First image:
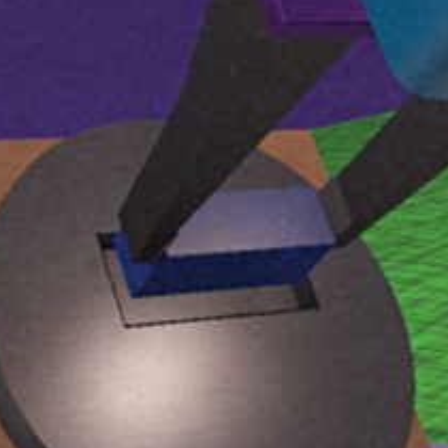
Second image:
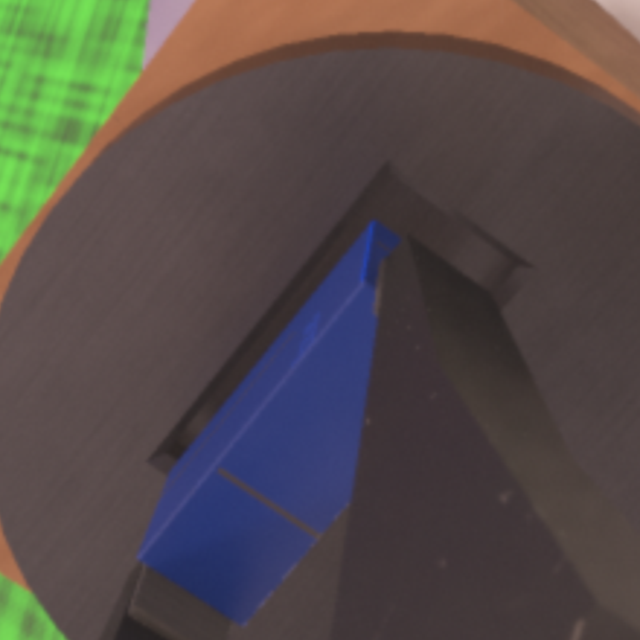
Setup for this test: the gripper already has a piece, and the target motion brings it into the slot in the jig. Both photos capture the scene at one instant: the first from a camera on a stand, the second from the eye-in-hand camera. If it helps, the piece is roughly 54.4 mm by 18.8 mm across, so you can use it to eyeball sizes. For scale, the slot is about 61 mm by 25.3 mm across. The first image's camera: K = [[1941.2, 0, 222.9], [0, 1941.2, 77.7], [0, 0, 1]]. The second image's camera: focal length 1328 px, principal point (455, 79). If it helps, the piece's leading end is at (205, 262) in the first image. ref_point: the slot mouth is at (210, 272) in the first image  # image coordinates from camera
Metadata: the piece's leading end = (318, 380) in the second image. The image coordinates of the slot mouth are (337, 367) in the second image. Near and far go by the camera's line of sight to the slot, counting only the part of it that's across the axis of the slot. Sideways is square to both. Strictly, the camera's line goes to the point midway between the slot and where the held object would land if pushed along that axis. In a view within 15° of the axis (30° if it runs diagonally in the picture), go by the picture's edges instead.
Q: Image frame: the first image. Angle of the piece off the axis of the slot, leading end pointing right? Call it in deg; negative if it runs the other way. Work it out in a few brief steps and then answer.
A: Leading end at (205, 262)
20 mm back along its center line: (237, 226)
If it were straight, that would be at (238, 227)
The difference has a component of 0.9 px left
At about 3.68 px/mm, that's 0.9 / 3.68 = 0.2 mm
Its tail end leans asin(0.2 / 20) = 1° that way, so its leading end points right
So: 1
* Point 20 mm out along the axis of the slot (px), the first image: (242, 237)
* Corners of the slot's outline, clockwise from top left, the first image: (103, 239), (285, 226), (313, 304), (129, 321)
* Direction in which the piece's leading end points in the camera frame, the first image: [-0.44, 0.55, 0.71]
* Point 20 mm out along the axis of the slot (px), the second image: (327, 430)
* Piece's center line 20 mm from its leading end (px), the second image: (303, 447)
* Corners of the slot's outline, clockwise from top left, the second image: (389, 177), (519, 270), (289, 543), (163, 459)
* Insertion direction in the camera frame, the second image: [-0.01, -0.25, 0.97]
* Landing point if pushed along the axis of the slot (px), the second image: (319, 372)
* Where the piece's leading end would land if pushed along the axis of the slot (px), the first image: (201, 267)
